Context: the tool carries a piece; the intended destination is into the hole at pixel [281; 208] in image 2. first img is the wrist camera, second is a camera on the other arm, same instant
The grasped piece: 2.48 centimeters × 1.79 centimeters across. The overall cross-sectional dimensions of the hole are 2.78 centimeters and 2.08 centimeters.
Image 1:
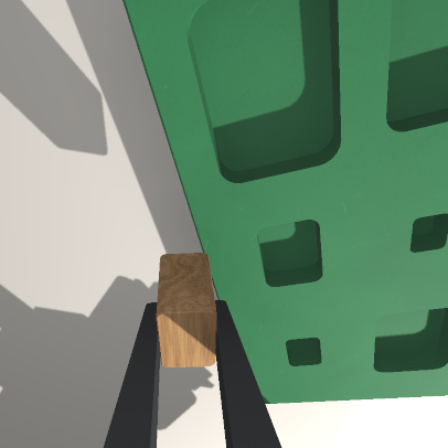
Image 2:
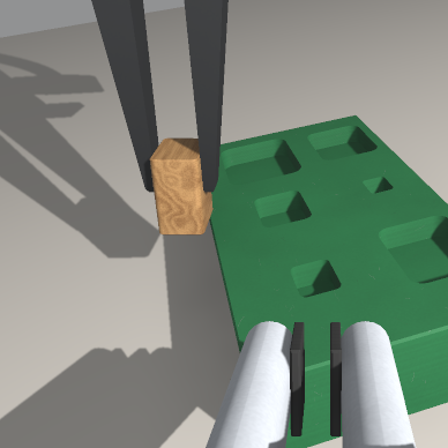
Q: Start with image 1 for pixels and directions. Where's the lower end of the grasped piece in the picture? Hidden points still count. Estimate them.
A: (185, 280)
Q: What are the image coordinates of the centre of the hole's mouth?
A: (290, 256)
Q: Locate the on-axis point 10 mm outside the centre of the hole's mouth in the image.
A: (294, 273)
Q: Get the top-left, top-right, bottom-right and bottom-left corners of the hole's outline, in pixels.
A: (255, 229), (319, 217), (323, 280), (267, 288)
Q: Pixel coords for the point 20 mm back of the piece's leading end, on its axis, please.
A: (186, 316)
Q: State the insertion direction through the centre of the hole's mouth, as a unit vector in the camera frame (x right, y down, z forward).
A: [0.12, -0.63, 0.77]
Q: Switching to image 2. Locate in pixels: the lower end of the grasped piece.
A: (187, 221)
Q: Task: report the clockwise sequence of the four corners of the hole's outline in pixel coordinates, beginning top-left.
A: (252, 199), (297, 189), (313, 216), (264, 229)
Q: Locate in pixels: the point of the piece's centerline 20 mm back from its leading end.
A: (182, 176)
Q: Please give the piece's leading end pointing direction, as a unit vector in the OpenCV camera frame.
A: [-0.02, 0.89, 0.46]
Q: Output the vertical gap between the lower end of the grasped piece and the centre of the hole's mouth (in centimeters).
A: 0.45
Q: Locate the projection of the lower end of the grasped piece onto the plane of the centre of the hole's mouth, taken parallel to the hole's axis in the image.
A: (189, 230)
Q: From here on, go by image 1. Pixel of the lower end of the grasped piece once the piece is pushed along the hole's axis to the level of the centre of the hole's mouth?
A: (186, 272)
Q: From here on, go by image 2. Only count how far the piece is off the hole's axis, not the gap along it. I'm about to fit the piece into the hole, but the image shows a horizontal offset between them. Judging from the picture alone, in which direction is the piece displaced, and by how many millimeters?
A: Left, 39.4 mm.
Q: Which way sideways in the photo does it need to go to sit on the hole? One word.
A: right
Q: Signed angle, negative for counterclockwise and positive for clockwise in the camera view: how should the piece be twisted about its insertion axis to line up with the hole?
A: -15°
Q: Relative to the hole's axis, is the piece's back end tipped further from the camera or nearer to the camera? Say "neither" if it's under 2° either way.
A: neither
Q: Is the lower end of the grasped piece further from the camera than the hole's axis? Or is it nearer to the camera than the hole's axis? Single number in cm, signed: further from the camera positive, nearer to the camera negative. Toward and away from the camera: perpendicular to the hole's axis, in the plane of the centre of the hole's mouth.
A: -0.14
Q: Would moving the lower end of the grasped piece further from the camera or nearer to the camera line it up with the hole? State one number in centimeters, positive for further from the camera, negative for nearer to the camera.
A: +0.14
